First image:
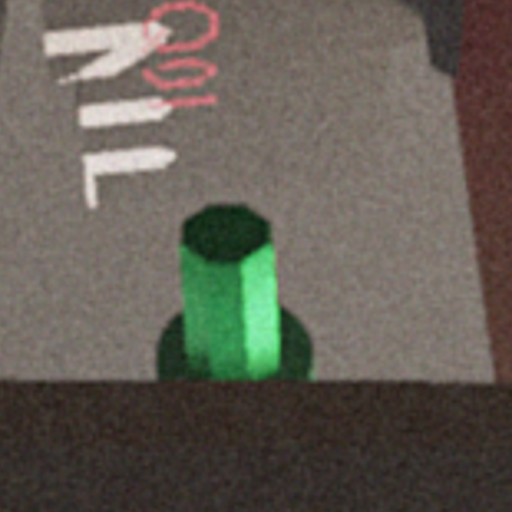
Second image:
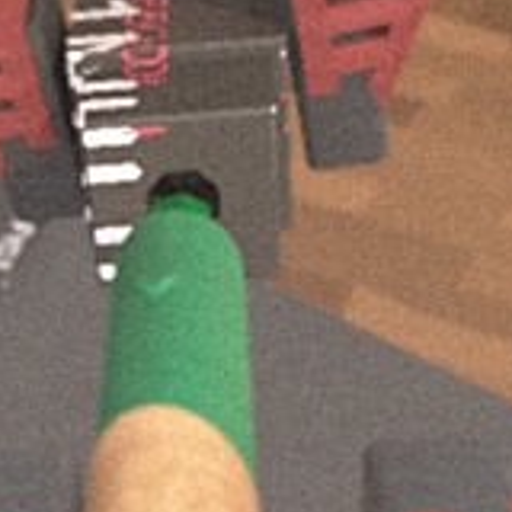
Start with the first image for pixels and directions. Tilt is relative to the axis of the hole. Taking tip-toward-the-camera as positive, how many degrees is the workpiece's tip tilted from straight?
-7 degrees
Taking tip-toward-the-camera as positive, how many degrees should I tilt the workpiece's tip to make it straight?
7 degrees
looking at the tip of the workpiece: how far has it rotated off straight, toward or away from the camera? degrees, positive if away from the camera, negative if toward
+7°
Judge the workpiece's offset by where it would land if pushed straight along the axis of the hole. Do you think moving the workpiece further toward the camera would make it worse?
Yes
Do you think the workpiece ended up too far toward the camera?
Yes
